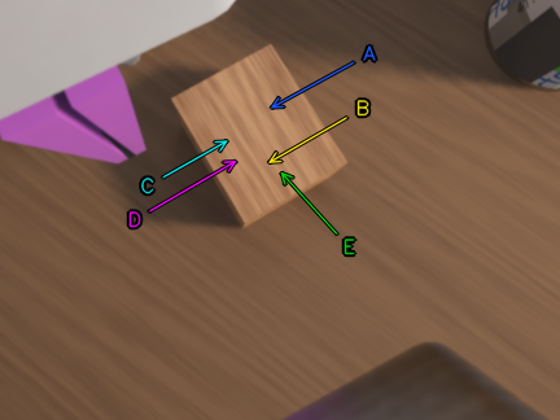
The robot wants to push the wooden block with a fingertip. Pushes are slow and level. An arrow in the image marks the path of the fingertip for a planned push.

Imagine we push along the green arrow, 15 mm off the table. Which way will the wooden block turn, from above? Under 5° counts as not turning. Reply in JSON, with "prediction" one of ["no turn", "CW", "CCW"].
{"prediction": "no turn"}
